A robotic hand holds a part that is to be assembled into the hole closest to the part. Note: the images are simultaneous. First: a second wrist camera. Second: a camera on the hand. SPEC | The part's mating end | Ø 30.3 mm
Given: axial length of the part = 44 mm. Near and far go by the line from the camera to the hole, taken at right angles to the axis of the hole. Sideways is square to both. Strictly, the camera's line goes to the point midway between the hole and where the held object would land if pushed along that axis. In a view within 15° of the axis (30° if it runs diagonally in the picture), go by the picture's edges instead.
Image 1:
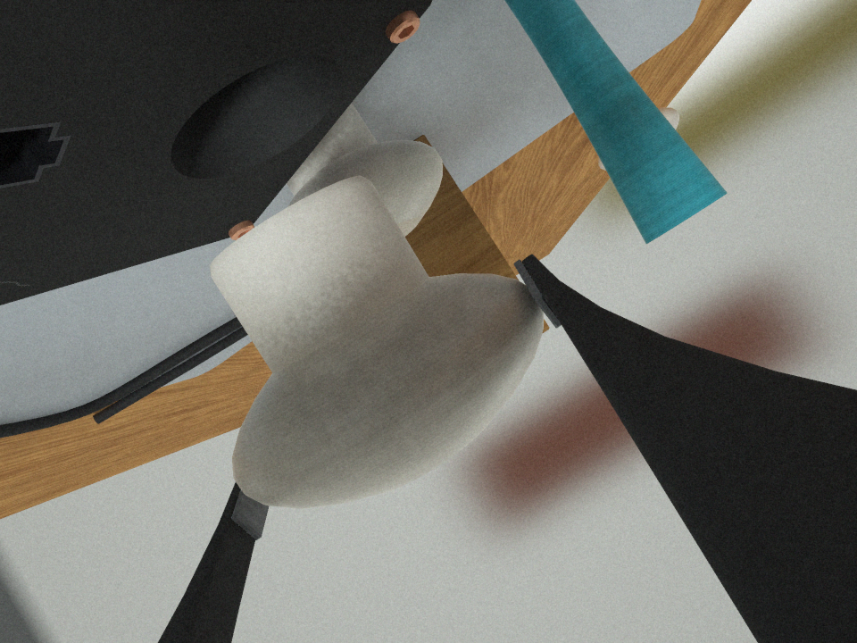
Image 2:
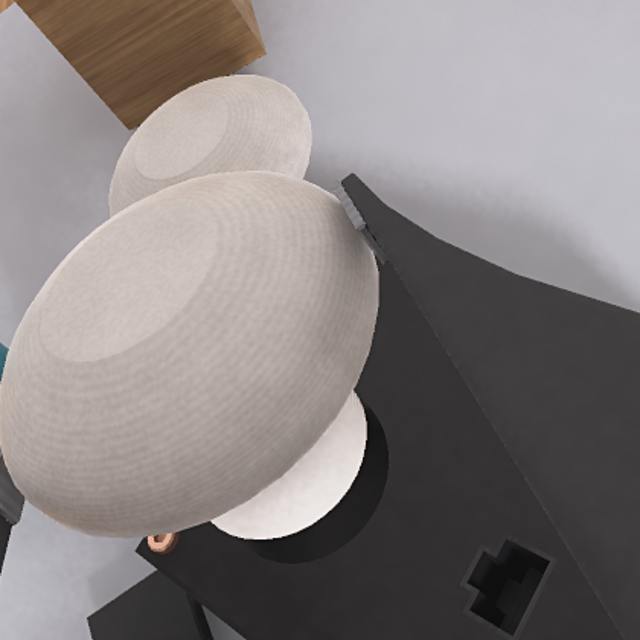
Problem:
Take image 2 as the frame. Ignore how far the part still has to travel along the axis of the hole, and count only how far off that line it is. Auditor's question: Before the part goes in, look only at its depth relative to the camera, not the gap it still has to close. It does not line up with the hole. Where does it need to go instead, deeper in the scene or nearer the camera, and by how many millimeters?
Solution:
Deeper in the scene, 8.6 mm

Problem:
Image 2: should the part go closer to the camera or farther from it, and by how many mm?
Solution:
farther from the camera, 8.6 mm

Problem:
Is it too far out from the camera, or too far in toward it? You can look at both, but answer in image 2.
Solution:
Too far in toward the camera, 8.6 mm.

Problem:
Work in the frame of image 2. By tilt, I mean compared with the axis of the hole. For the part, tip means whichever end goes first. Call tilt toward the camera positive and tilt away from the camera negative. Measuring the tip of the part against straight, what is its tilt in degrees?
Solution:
+7°

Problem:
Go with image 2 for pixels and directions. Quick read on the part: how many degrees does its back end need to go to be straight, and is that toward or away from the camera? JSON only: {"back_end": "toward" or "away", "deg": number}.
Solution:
{"back_end": "toward", "deg": 7}

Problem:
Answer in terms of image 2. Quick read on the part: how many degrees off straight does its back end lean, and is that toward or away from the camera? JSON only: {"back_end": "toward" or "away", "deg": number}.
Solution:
{"back_end": "away", "deg": 7}

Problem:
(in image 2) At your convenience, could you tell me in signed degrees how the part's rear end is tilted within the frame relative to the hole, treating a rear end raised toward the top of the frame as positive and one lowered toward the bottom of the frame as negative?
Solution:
+6°

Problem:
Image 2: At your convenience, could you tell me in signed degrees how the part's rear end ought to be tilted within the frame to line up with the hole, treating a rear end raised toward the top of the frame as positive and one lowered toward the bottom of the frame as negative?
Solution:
-6°

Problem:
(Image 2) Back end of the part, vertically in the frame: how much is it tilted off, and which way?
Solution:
6°, up
